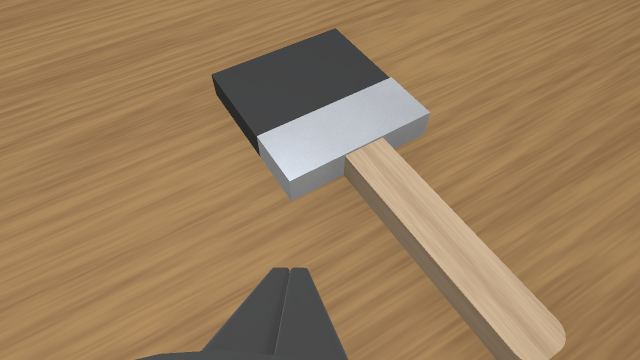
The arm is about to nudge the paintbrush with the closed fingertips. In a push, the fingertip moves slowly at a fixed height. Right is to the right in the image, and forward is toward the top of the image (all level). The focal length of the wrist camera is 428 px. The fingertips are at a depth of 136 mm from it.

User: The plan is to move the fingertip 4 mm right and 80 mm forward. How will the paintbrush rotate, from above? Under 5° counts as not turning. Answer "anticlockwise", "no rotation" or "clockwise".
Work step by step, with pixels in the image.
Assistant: The push goes from [290, 288] to [307, 110].
In the image, it goes mostly up.
The center of mass is at [349, 140].
The push's line passes left of the center of mass.
Pushing up, left of the center of mass, turns it clockwise.
Answer: clockwise

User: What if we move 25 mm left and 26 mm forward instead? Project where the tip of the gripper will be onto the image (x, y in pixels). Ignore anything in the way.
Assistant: [223, 217]

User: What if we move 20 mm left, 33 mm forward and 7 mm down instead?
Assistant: [242, 211]

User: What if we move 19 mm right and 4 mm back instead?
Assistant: [352, 301]

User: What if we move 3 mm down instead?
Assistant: [291, 291]

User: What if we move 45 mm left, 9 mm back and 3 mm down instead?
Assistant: [143, 320]
